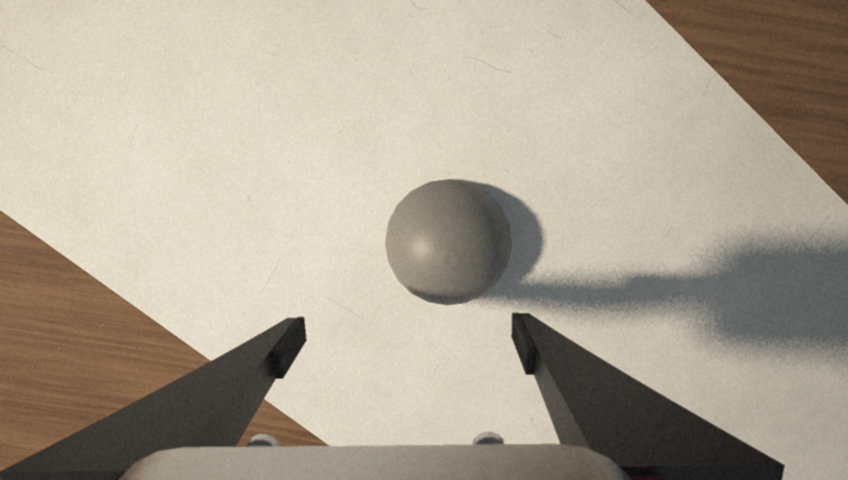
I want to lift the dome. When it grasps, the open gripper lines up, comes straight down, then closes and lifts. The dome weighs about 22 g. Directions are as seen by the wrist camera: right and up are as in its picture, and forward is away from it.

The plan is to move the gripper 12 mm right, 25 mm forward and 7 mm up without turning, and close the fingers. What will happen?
It slips out as the fingers close.
